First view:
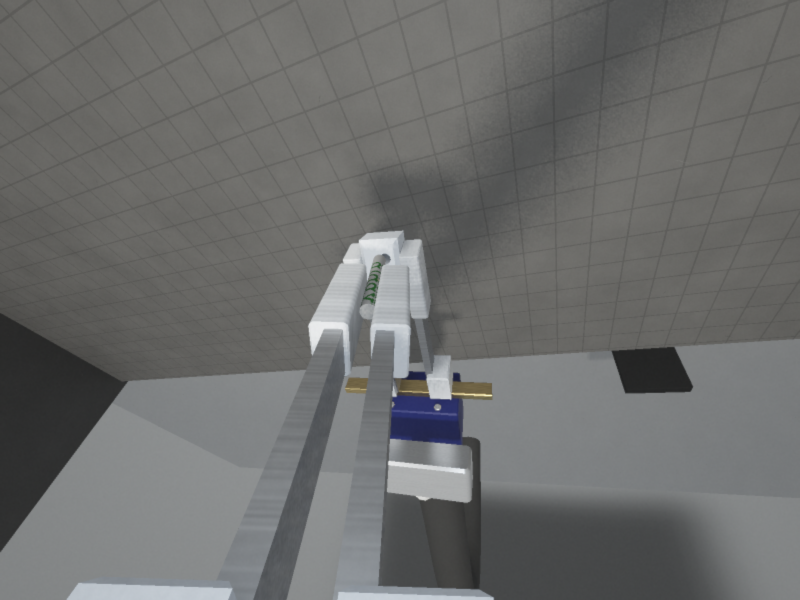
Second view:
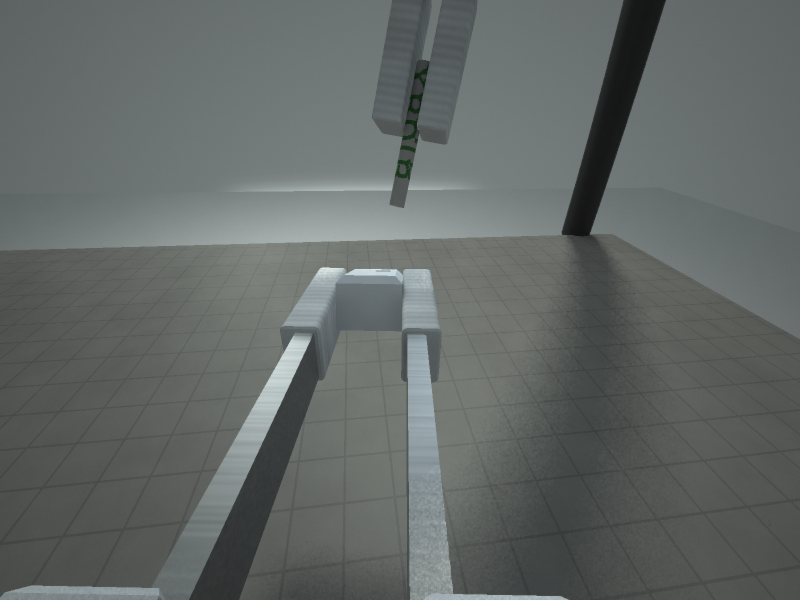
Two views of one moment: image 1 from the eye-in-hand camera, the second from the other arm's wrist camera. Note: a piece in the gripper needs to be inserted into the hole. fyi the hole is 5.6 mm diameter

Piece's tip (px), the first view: (379, 260)
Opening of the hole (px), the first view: (385, 258)
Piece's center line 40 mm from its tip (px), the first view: (370, 303)
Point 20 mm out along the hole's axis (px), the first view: (373, 273)
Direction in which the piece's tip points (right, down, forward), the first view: [0.02, -0.45, 0.89]
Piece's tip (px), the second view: (396, 206)
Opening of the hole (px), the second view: (383, 270)
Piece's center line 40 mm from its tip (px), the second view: (421, 83)
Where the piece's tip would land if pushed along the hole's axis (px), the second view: (395, 269)
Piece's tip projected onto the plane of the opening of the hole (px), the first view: (391, 245)
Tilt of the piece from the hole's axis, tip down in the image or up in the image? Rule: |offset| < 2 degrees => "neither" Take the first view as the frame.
neither
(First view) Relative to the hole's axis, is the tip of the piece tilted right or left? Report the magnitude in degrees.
Left, 11 degrees
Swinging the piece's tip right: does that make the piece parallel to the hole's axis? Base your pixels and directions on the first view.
Yes
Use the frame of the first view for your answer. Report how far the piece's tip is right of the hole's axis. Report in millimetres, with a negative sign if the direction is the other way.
3.5
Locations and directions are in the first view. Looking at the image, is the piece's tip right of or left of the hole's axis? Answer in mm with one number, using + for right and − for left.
3.5
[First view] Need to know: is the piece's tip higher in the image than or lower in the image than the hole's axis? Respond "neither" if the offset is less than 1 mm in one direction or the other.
Higher
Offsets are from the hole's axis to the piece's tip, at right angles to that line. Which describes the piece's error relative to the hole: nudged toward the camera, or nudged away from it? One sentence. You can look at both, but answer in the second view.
It's nudged away from the camera.
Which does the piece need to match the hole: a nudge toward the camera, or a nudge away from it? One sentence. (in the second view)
It needs a nudge toward the camera.
